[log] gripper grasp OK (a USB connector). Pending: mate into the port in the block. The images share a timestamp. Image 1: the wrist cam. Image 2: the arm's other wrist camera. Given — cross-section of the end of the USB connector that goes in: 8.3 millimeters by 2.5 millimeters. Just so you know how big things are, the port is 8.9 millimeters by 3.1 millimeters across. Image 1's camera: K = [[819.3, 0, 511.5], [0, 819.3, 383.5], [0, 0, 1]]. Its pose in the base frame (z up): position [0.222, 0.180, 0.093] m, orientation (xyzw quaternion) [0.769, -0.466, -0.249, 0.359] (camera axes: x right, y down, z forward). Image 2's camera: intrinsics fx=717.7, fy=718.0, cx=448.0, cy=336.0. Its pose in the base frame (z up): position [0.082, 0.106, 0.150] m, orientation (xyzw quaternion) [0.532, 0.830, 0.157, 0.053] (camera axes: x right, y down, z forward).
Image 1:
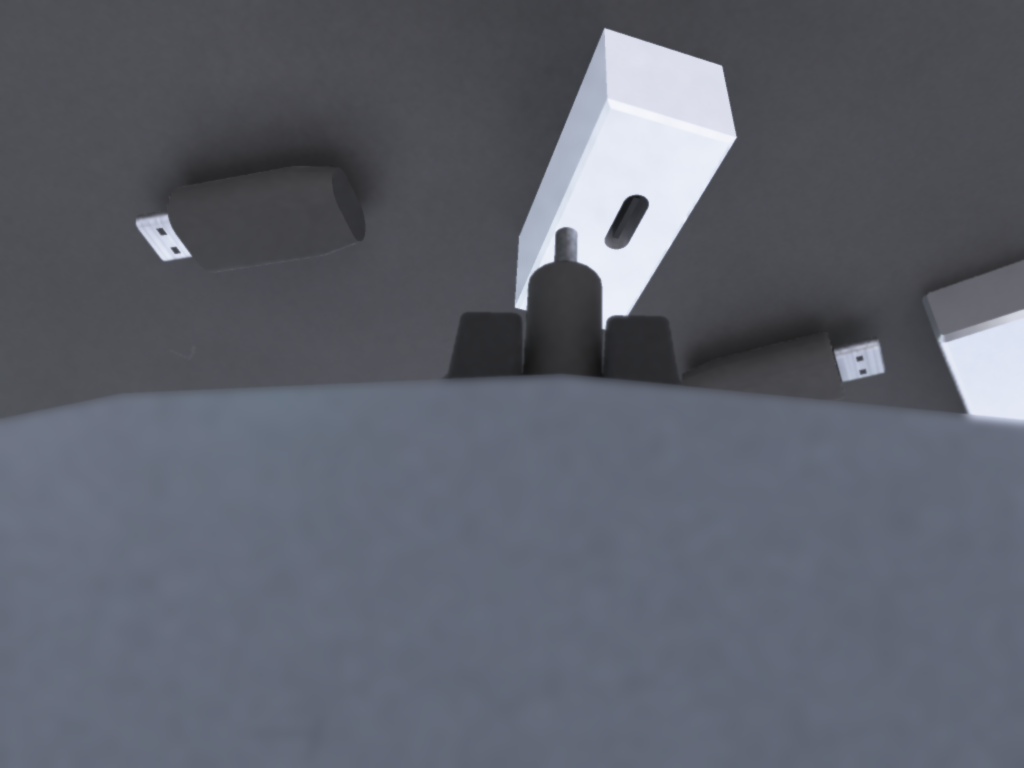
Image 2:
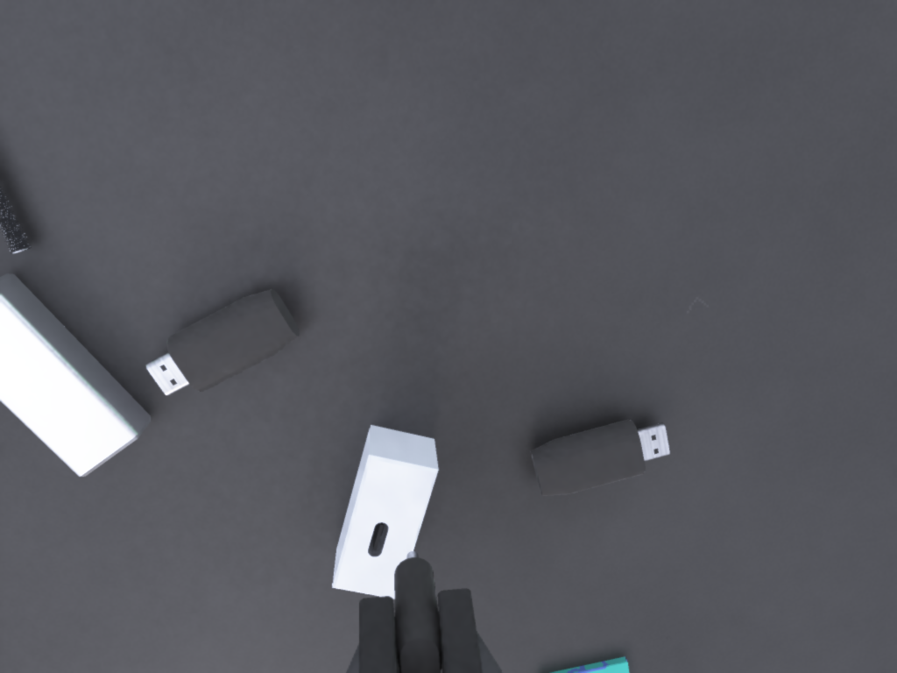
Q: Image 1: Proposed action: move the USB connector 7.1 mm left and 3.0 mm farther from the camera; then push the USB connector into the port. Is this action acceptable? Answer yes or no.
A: No. That move goes the wrong way. Swing the USB connector's back end 6 degrees closer to the camera, pivoting on its tip. Twist it 18 degrees clockwise, as seen from its back end. Shift the USB connector 7.1 mm right and 3.0 mm farther from the camera. Then slide it straight in.

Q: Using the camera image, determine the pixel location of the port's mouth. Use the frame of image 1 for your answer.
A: (626,222)

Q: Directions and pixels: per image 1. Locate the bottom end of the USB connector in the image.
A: (566,250)

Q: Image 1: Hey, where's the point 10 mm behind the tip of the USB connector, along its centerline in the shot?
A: (564,321)

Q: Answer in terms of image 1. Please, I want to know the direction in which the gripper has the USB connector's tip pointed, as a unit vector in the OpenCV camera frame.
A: [0.06, -0.84, 0.53]

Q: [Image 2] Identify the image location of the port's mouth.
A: (378,539)

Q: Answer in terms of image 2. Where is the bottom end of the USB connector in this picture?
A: (413,568)

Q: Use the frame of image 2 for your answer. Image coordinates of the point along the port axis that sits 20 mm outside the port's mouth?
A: (376,600)

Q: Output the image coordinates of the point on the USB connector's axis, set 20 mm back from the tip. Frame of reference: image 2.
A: (417,626)

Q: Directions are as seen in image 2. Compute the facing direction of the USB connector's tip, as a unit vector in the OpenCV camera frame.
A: [-0.09, -0.22, 0.97]

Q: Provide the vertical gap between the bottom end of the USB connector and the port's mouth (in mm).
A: 7.7

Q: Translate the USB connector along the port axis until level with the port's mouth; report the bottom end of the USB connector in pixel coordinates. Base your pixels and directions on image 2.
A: (412,546)

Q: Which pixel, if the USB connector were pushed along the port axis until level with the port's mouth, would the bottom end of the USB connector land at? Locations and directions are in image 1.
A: (566,206)
